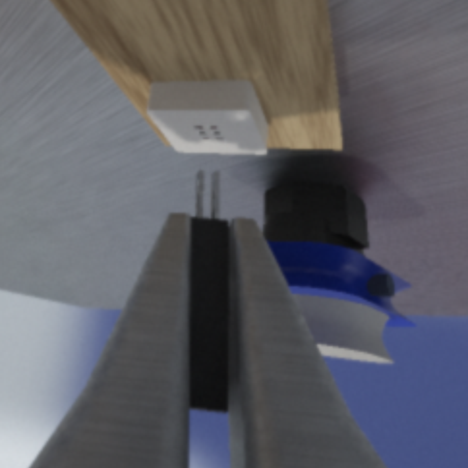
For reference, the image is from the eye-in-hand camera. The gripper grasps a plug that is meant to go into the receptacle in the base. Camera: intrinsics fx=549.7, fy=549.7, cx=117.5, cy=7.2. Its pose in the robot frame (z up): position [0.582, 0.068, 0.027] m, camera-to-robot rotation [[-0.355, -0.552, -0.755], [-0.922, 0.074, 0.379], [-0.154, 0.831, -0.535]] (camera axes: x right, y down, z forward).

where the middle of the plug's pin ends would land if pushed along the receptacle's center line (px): [210, 136]
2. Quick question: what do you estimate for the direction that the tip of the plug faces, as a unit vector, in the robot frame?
[0.20, 0.00, -0.98]
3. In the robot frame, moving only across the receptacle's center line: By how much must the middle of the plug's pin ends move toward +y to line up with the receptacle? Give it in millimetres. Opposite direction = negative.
-0.1
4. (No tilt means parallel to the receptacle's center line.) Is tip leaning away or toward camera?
toward
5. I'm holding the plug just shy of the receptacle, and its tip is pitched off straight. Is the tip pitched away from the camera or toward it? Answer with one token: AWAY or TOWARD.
TOWARD
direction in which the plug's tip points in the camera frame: [0.08, -0.92, 0.37]
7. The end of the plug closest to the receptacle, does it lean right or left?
It leans left.
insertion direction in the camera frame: [0.15, -0.83, 0.53]
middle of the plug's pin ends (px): [207, 172]
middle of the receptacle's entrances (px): [209, 133]
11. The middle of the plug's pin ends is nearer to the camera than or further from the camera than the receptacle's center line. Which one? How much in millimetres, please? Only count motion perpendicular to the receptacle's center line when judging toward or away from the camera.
1.2 mm further
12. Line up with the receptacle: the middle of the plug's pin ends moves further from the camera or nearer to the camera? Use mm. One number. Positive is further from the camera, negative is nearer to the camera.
-1.2
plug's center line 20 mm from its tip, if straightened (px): [198, 306]
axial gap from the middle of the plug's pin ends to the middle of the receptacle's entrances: 6.3 mm
